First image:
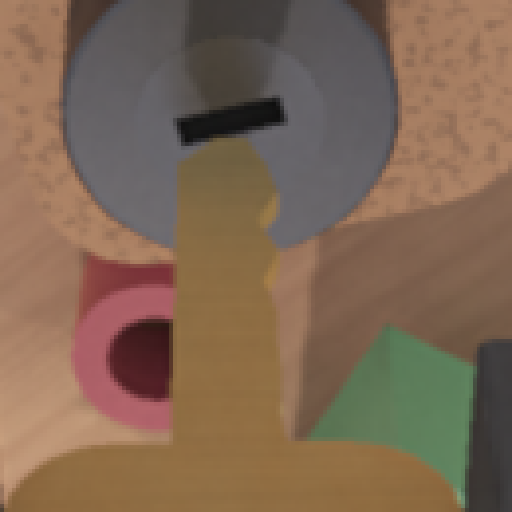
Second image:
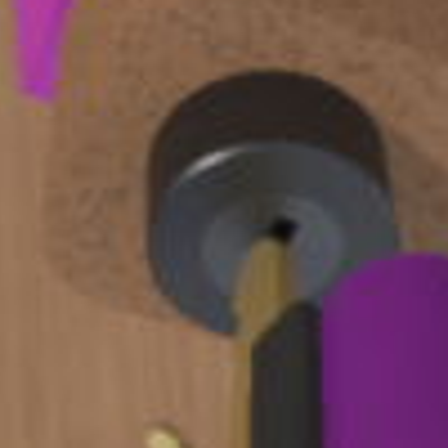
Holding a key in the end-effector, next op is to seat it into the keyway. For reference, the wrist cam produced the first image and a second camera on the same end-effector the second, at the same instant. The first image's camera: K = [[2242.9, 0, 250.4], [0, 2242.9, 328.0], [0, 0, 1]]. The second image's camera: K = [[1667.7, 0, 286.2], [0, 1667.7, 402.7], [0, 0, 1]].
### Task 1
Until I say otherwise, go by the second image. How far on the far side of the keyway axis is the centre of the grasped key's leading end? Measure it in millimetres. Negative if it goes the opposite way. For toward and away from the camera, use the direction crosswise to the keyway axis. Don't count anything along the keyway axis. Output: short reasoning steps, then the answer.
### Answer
The second image: tip at [261, 253], keyway at [272, 250]
The first image: tip at [231, 149], keyway at [230, 121]
Let g be the gap along the axis, d the offset away from the second image's camera, and s the offset to the right in the second image
s ≈ -1.1 mm
In the second image it looks 0.2 mm out along the axis: 0.62 g + 0.78 d = 0.2
In the first image it looks 2.0 mm out along the axis: 0.52 g - 0.53 d - 0.67 s = 2.0
Solving: g = 1.5 mm, d = -0.9 mm
Final answer: -0.9
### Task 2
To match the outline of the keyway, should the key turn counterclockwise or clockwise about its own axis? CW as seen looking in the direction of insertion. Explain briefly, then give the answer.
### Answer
Across its tip, its midline runs from [252, 247] to [270, 258]
Matched to the keyway, that would run from [251, 249] to [271, 256]
So it's rolled about 14° clockwise
Final answer: counterclockwise
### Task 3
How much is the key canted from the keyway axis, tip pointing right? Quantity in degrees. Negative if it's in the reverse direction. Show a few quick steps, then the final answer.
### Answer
Tip at [261, 253]
10 mm back along its center line: [261, 319]
If it were straight, that would be at [266, 323]
The difference has a component of 4.6 px left
At about 11.4 px/mm, that's 4.6 / 11.4 = 0.4 mm
Its rear end leans asin(0.4 / 10) = 2° that way, so its tip points right
Final answer: 2
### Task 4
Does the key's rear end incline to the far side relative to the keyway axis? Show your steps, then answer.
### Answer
If it were straight, the key would be seen about 38° from end-on
It's seen about 35° from end-on
Its rear end leans 38 - 35 = 3° to the near side, so its tip points to the far side
Final answer: no
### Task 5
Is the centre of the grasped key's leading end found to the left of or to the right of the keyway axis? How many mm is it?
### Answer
1.1 mm left
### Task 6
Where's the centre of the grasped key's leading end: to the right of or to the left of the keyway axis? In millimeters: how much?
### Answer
1.1 mm left
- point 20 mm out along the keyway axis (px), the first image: [237, 287]
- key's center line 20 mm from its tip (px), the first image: [232, 337]
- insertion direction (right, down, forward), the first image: [-0.03, -0.59, 0.81]
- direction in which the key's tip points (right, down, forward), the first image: [-0.01, -0.65, 0.76]
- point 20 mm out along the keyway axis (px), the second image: [283, 396]
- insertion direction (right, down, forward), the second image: [-0.05, -0.69, 0.72]
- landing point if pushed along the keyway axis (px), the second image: [260, 243]
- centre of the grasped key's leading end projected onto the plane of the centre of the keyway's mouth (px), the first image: [230, 138]
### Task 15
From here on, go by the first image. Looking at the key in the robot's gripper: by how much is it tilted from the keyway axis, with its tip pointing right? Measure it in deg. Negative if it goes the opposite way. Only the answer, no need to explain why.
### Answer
1
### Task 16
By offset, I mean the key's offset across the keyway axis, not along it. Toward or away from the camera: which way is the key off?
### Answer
Away from the camera
